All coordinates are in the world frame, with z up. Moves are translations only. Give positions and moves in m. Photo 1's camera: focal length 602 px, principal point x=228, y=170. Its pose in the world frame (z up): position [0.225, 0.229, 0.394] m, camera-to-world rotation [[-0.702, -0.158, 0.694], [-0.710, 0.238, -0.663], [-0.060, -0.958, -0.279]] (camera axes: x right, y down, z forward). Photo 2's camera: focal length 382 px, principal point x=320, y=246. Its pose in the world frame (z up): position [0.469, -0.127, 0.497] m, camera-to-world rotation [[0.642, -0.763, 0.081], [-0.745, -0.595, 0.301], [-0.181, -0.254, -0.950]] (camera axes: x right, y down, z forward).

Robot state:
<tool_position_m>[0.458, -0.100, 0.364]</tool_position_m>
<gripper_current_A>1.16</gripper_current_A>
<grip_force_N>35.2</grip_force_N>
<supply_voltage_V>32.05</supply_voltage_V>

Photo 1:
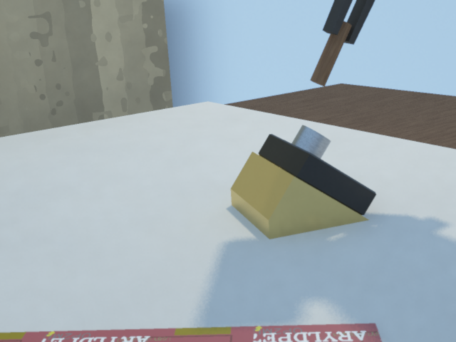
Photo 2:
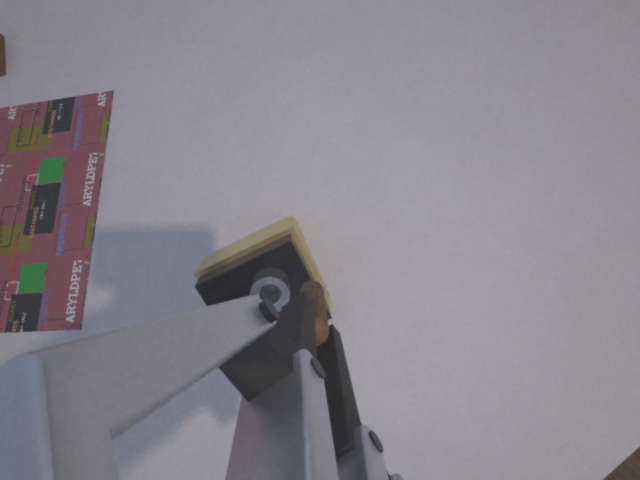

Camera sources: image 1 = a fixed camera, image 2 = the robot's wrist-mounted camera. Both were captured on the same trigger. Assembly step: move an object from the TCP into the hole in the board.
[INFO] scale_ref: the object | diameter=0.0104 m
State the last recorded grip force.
35.2 N
